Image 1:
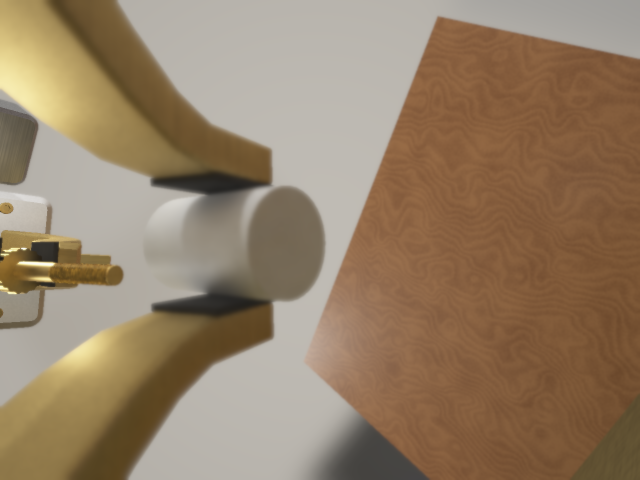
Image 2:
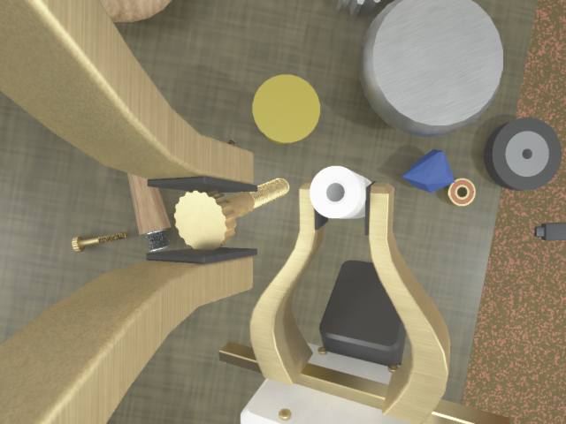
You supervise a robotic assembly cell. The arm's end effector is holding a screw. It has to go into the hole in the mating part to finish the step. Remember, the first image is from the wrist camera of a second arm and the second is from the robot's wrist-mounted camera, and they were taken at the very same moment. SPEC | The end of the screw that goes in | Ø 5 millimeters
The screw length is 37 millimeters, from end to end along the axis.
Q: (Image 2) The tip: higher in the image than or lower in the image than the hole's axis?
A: lower
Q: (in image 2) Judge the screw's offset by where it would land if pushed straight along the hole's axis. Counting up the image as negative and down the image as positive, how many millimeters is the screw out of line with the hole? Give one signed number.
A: +1.8 mm
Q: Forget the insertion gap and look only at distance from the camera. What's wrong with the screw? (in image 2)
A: Too far from the camera.
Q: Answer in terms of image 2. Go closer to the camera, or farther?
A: Closer.
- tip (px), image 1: (115, 275)
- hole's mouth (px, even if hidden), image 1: (186, 244)
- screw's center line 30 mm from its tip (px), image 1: (31, 271)
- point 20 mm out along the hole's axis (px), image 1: (133, 245)
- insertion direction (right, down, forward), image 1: [0.78, -0.01, -0.62]
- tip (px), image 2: (281, 186)
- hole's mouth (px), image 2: (334, 192)
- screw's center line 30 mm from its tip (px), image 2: (219, 213)
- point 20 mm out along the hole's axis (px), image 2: (313, 187)
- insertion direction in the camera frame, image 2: [0.43, 0.02, 0.90]
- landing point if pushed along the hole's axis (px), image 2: (314, 193)
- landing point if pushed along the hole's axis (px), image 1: (183, 281)
